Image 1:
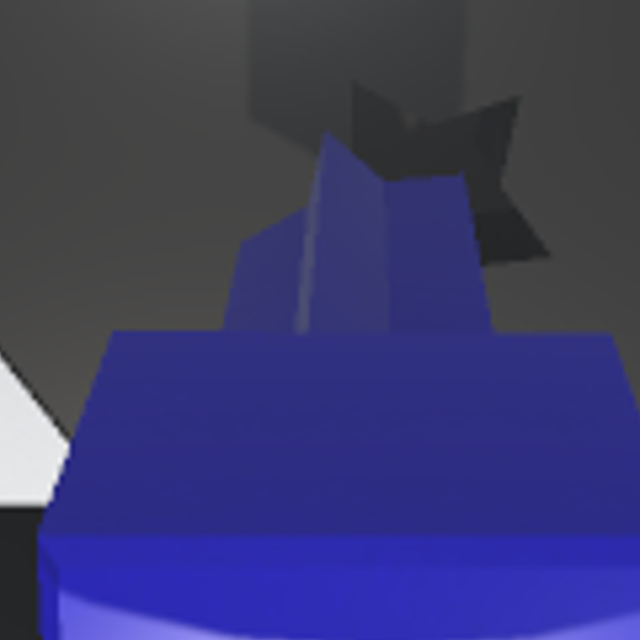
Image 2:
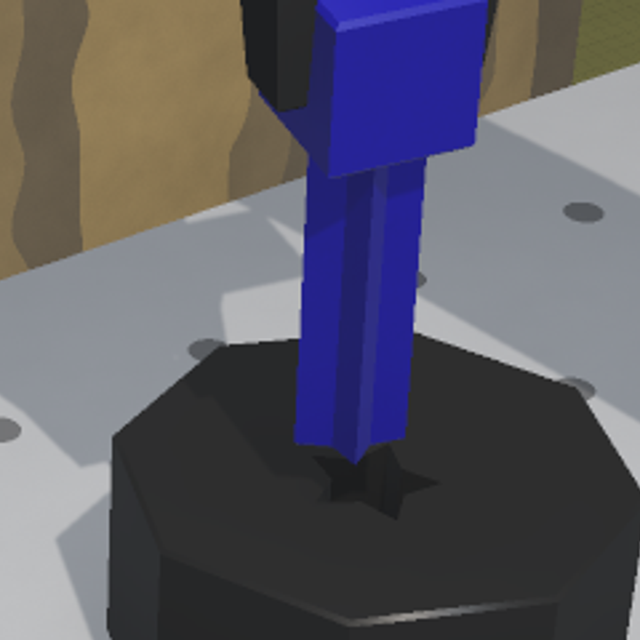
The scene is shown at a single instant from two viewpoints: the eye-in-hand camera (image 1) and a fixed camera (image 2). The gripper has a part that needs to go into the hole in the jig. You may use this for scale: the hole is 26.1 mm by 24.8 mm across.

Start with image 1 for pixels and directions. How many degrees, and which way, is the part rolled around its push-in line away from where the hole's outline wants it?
13° clockwise.

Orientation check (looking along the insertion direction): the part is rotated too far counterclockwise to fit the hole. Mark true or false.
False

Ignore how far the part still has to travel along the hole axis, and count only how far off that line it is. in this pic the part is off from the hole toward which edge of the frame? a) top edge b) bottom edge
b

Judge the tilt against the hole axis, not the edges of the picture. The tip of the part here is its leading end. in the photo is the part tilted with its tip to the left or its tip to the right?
right

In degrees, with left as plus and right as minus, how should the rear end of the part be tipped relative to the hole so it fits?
-3°

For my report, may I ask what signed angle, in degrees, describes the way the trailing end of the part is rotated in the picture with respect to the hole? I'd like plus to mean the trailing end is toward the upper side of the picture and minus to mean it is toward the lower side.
-3°

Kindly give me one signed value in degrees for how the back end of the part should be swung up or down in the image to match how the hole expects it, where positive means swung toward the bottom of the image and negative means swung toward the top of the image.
-3°

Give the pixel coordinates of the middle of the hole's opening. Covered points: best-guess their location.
[424, 202]

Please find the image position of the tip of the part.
[363, 240]

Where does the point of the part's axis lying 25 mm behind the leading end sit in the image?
[362, 327]

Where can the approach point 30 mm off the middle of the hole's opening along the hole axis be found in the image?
[453, 274]

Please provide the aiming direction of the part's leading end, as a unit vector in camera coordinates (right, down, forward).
[-0.03, -0.32, 0.95]

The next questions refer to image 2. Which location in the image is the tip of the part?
[347, 434]

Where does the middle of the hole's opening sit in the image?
[371, 480]

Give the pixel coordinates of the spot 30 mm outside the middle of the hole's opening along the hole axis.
[383, 346]

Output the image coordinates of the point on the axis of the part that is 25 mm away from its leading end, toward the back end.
[353, 325]

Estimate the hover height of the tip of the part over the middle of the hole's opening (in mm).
12.6

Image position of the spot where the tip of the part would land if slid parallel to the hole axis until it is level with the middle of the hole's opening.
[342, 489]

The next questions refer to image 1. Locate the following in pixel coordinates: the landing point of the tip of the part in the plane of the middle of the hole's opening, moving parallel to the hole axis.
[356, 212]

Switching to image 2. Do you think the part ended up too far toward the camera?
Yes

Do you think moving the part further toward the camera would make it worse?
Yes

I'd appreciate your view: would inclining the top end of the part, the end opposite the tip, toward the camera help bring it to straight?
No

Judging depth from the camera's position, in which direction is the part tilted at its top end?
Toward the camera's position
